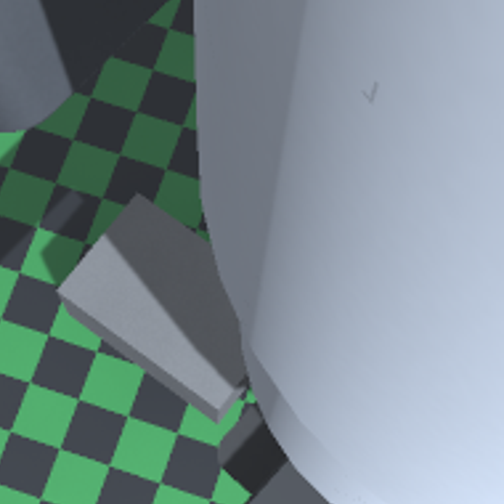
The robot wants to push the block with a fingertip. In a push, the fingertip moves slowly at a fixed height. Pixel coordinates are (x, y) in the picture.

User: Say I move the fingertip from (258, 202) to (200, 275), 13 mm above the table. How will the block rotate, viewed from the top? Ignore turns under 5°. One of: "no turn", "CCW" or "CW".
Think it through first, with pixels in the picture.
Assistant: In the picture, it goes mostly down.
The center of mass is at (178, 310). Projected to the push's height, it's at (177, 306).
The push's line passes through the center of mass.
Pushing down, through the center of mass, slides it with almost no turn.
Answer: no turn
